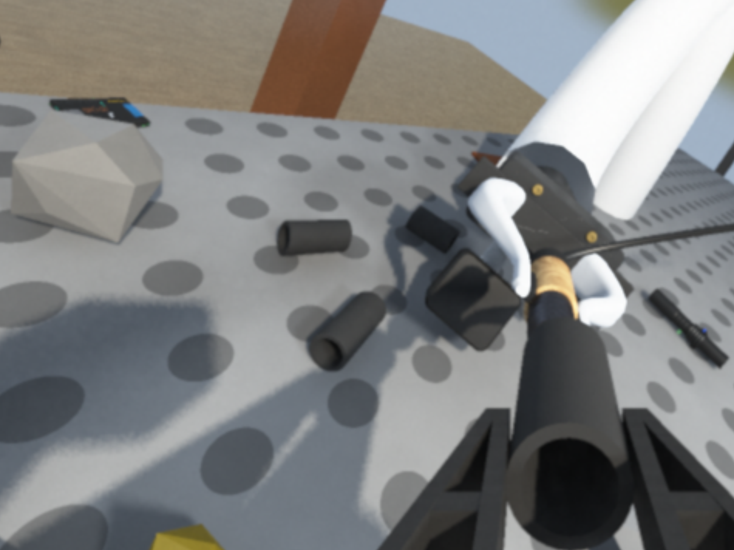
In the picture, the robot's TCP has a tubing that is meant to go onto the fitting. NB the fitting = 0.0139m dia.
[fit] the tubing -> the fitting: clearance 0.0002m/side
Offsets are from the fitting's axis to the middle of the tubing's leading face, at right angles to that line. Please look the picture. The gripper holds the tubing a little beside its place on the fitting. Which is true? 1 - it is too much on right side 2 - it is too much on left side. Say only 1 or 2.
1
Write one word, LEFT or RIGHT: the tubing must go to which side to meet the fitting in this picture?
LEFT
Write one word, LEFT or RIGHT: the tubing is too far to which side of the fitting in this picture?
RIGHT
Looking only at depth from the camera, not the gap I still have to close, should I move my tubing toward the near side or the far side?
Toward the far side.
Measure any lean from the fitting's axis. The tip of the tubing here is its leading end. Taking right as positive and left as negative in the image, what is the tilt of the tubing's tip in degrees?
2°
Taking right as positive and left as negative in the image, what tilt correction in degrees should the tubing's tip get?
-2°
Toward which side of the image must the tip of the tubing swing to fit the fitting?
Left
